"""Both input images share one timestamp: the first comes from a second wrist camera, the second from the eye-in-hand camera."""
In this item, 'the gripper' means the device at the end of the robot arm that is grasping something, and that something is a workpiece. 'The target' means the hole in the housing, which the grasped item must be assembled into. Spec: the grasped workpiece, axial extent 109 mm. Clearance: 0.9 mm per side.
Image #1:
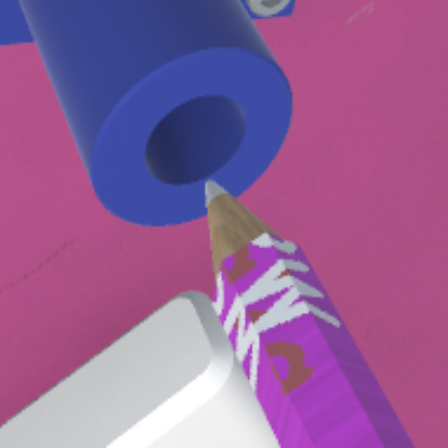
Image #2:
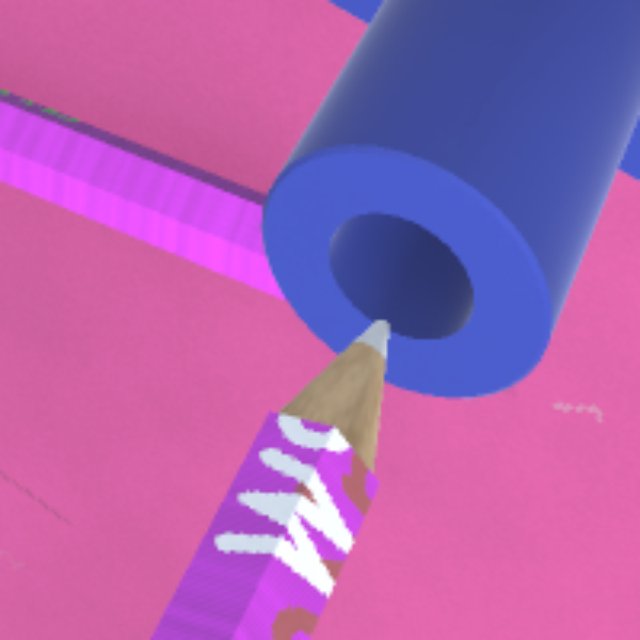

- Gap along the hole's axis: 0.58 cm

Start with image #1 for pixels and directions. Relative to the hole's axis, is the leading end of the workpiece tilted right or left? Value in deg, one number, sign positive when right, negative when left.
-1

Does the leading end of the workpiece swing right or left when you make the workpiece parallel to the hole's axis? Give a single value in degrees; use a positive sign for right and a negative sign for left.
1
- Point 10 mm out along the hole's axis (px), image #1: (228, 204)
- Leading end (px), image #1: (209, 183)
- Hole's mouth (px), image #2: (400, 276)

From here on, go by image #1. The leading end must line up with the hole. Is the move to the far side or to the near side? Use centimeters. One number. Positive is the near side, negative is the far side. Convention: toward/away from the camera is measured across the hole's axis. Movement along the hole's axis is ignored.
0.06
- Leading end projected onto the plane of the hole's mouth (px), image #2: (408, 272)
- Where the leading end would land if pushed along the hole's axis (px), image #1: (191, 147)
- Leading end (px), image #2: (382, 324)
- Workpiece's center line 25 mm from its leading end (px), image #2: (247, 602)
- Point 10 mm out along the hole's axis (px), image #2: (353, 369)
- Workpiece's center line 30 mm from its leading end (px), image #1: (324, 404)
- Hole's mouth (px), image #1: (196, 140)

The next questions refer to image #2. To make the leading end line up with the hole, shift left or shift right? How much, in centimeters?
Left, 0.04 cm
